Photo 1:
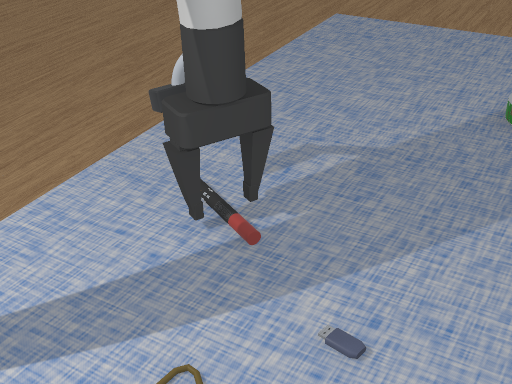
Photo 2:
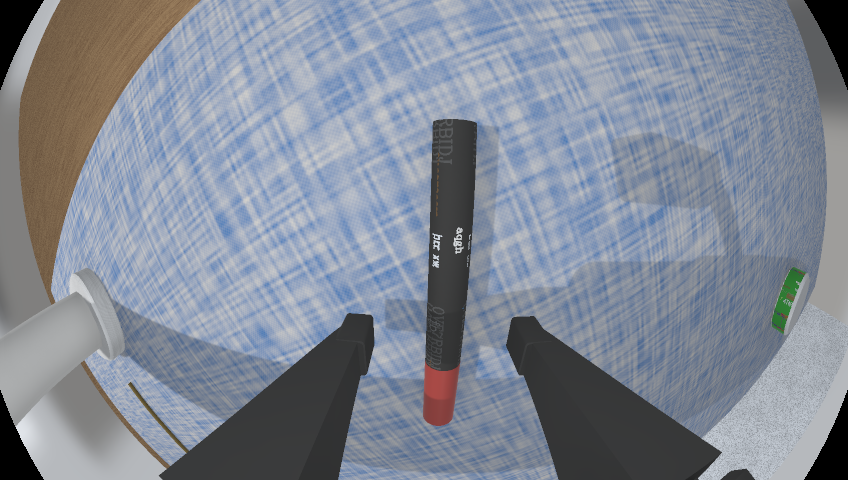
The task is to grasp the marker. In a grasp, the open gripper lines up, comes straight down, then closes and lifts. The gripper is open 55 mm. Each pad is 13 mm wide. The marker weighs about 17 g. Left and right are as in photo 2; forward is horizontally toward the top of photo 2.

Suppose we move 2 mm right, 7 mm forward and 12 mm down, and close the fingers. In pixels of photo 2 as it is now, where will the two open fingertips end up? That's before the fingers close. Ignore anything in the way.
(381, 302) and (506, 304)

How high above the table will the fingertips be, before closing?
3 mm

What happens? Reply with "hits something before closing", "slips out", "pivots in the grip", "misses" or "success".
success

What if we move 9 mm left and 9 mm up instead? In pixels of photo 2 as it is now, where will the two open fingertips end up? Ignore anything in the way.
(347, 342) and (491, 346)
